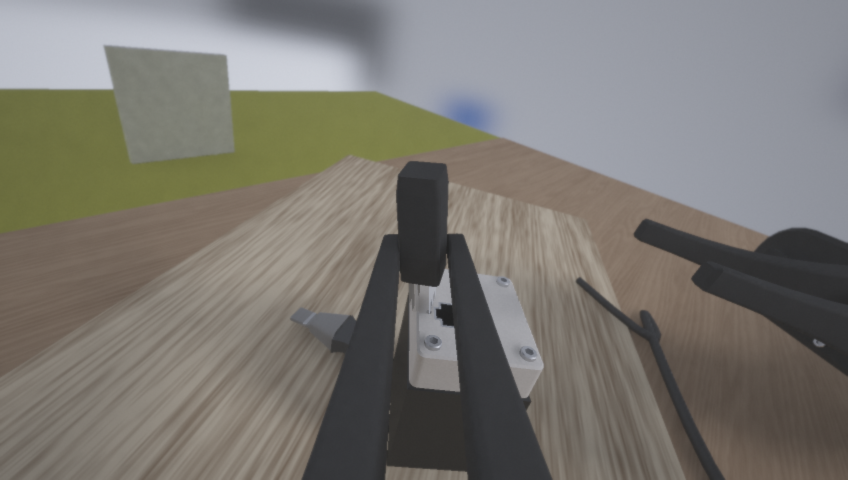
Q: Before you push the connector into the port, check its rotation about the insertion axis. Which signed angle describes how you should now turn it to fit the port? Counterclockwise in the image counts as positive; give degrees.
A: +16°

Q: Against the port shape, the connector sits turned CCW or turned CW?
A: CW

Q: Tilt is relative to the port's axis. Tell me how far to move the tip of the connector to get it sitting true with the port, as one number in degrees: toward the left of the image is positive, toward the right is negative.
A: 11°

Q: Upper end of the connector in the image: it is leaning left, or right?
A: left

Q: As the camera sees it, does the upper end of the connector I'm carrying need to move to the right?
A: Yes

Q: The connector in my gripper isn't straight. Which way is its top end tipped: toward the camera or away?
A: Toward the camera.

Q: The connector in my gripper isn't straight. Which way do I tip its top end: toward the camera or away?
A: Away from the camera.

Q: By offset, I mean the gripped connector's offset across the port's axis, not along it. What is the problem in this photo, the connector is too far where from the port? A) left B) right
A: A
